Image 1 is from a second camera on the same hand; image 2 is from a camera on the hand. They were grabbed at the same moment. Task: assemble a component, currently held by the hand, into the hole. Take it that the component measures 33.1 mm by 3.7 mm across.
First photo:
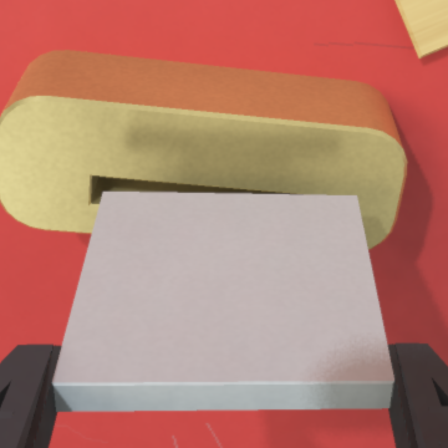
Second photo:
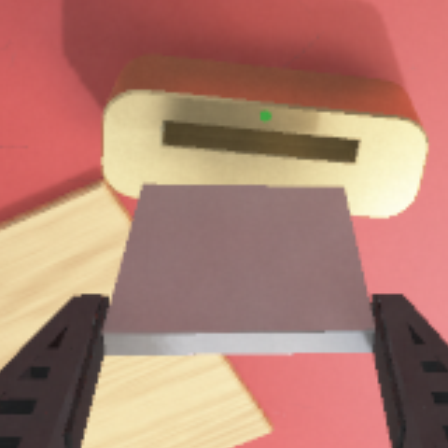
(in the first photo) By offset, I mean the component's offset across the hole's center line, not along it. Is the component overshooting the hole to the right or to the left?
right

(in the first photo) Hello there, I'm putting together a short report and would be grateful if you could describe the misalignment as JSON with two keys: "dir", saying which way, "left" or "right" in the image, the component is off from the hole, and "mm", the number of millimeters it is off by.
{"dir": "right", "mm": 3}

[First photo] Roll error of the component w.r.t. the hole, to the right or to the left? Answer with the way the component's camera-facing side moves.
Left

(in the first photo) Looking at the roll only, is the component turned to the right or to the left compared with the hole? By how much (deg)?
Left, 5°
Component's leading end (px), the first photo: (231, 204)

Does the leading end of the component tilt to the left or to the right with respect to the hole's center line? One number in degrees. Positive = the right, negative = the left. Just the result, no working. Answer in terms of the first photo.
0
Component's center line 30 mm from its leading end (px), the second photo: (242, 316)
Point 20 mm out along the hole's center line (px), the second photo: (263, 205)
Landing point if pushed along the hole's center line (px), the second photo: (245, 167)
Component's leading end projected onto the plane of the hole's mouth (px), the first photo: (232, 171)

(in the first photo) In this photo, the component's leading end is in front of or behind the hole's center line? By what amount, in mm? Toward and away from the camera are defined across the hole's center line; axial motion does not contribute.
In front, 5 mm

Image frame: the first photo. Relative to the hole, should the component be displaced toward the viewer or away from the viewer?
Away from the viewer
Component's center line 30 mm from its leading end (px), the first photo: (227, 361)
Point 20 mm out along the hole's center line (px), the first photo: (207, 286)
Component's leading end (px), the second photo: (244, 194)
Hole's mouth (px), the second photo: (261, 142)
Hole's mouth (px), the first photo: (212, 201)
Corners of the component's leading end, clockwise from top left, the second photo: (142, 183), (344, 185), (342, 204), (143, 202)
